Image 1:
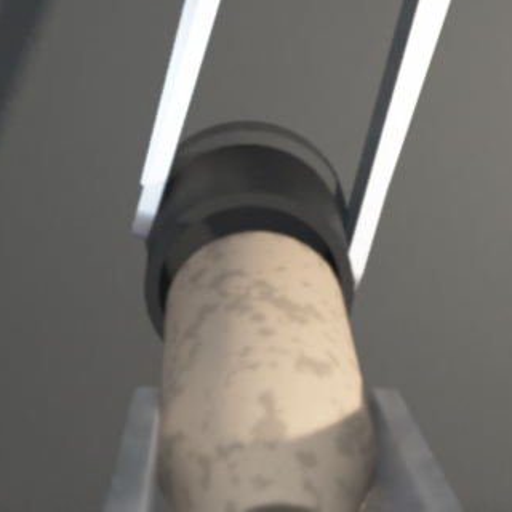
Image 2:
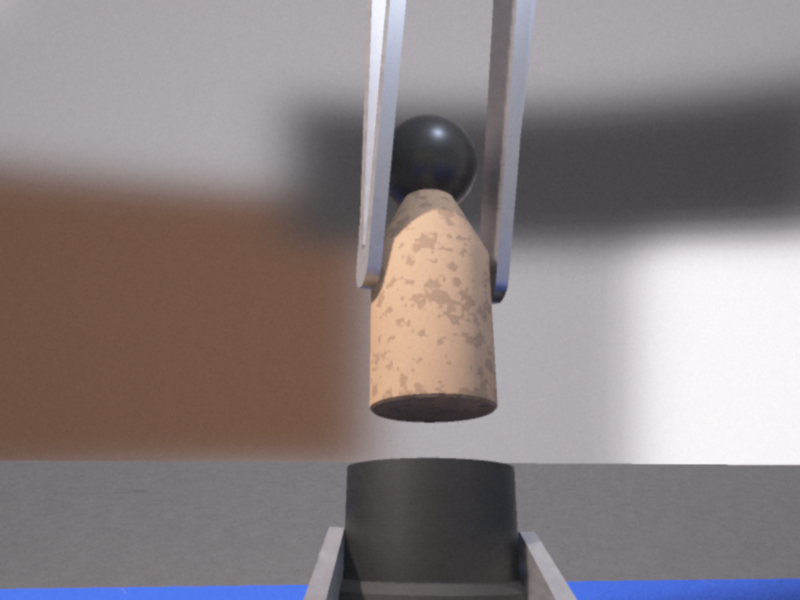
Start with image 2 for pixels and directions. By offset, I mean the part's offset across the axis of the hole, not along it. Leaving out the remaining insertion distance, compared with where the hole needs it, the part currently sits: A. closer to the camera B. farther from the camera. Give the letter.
A
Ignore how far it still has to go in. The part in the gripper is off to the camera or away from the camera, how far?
To the camera, 2.6 mm.
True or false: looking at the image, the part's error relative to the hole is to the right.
True
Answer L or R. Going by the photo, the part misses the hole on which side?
R
